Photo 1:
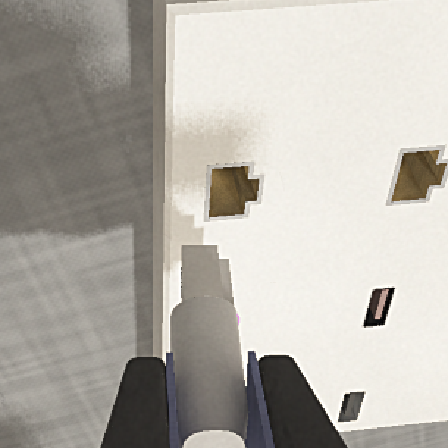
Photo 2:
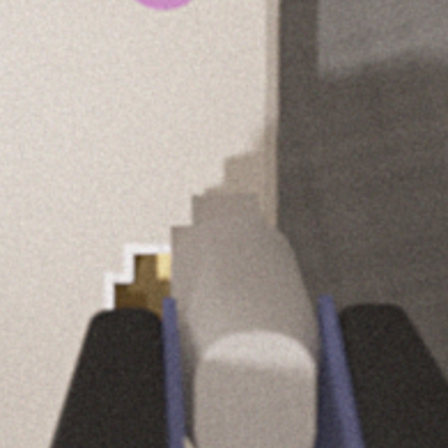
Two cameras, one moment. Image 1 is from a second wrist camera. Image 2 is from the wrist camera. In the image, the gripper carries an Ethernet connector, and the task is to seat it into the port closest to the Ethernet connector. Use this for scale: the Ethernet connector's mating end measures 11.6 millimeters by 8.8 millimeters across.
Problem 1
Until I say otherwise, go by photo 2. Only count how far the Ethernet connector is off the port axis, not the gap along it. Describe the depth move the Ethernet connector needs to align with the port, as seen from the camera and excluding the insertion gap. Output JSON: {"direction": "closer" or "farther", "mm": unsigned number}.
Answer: {"direction": "farther", "mm": 10.7}

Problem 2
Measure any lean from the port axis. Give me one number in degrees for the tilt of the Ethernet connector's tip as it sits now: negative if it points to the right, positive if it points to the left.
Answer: +7°

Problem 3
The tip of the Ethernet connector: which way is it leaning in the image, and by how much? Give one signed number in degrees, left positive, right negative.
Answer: 7°

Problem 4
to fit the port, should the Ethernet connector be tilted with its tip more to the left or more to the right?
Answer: right

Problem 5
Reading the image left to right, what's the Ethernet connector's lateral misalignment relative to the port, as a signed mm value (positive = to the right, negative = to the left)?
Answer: +4.3 mm
